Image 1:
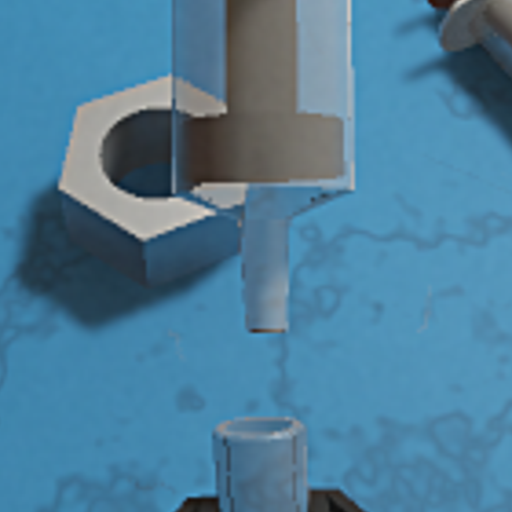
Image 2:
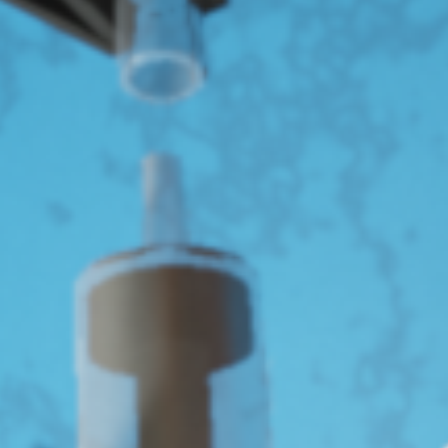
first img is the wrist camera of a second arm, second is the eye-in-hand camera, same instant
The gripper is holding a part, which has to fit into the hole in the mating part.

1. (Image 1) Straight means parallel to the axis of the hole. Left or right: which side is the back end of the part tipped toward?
Right
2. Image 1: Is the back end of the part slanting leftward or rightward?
It slants rightward.
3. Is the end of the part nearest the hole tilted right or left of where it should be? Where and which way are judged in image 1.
left
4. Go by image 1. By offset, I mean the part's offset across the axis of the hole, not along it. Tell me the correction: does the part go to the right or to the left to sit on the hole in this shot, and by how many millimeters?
To the left, 1.5 millimeters
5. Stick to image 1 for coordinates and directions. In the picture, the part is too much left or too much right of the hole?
Too much right
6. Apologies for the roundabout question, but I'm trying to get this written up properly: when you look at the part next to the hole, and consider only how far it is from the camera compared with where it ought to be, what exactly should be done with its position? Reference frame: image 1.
Move it closer to the camera
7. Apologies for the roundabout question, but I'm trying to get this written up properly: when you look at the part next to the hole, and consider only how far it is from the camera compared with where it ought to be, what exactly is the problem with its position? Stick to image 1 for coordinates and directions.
It's too far from the camera
